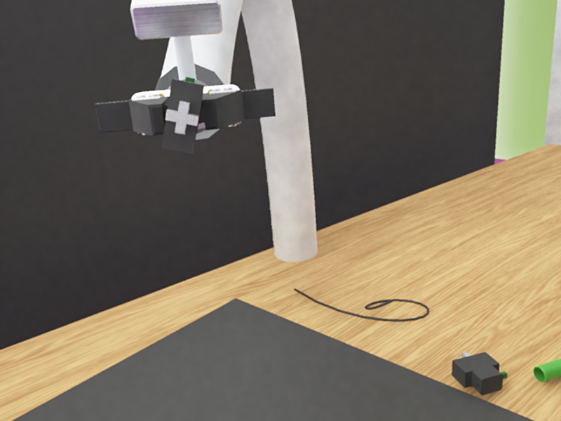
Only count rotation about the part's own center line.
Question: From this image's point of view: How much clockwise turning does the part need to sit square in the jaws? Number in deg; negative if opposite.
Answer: -16.3
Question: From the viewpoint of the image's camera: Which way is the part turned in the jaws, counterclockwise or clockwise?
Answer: clockwise
